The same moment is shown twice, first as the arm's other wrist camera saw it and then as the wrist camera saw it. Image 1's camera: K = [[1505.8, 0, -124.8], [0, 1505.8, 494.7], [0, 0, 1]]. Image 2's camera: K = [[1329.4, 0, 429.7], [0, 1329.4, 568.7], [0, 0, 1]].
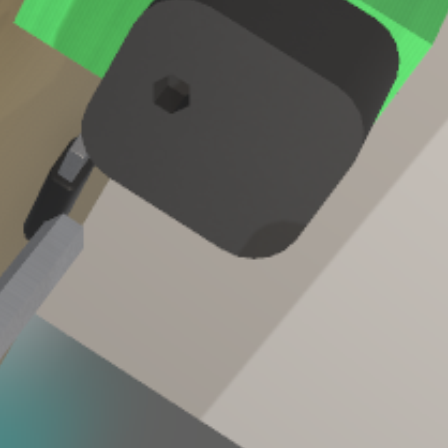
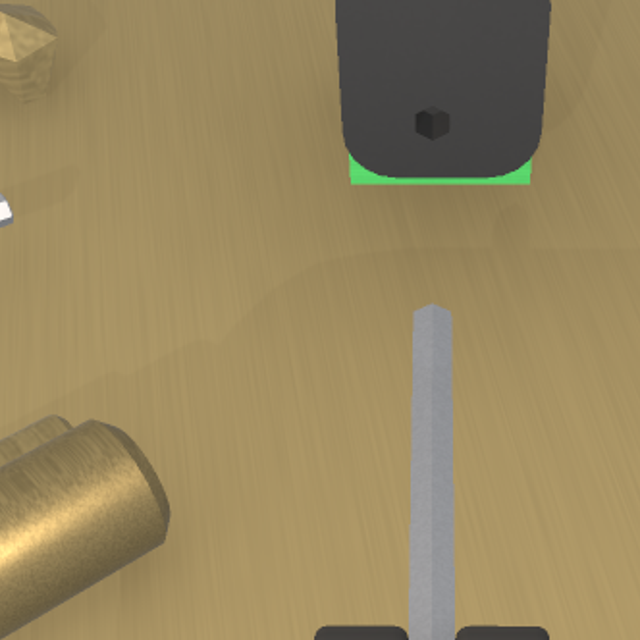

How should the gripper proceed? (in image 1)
It's lined up and straight, so guide it straight in.
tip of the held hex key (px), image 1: [65, 233]
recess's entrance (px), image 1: [171, 94]
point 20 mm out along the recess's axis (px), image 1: [119, 162]
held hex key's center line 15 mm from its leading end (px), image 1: [11, 302]
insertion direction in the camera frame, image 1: [0.43, -0.57, 0.70]
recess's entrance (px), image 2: [432, 123]
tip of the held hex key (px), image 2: [432, 318]
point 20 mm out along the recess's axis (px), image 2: [432, 218]
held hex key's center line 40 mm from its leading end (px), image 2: [431, 605]
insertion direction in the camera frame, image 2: [0.00, -0.78, 0.62]
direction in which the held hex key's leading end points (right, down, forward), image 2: [0.00, -0.79, 0.62]
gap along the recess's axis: 38.0 mm
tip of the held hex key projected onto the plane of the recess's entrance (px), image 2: [432, 123]
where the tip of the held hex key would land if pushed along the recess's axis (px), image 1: [171, 94]
